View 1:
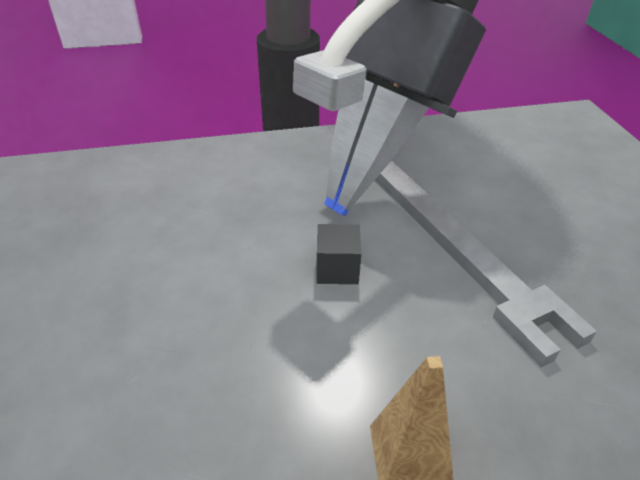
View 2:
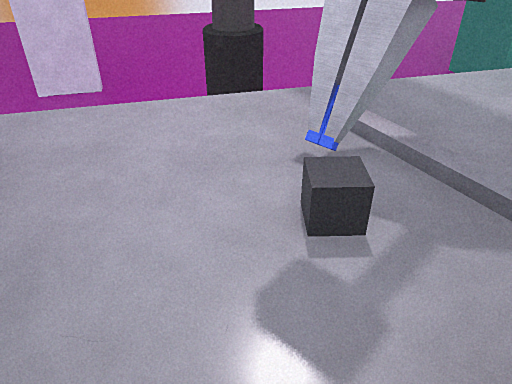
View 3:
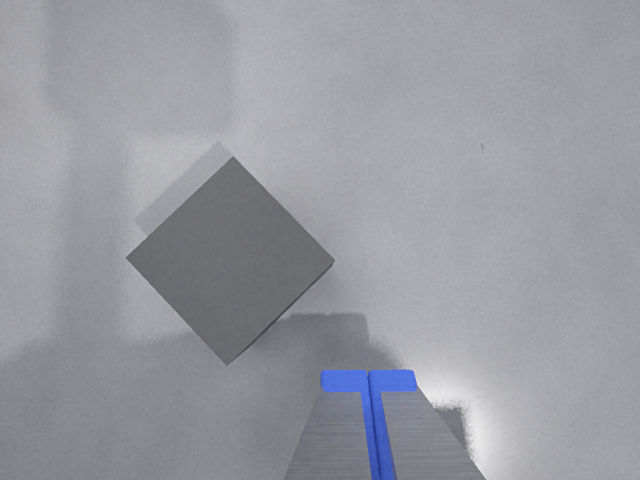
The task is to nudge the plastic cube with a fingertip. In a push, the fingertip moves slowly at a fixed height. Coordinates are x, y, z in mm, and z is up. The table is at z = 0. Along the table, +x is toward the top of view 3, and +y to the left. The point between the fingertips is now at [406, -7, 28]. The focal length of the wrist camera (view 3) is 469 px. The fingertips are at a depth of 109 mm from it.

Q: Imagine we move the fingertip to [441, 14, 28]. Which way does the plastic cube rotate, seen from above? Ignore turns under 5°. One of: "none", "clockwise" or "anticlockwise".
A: anticlockwise

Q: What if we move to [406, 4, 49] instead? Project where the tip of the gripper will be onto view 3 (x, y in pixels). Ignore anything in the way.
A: [323, 403]
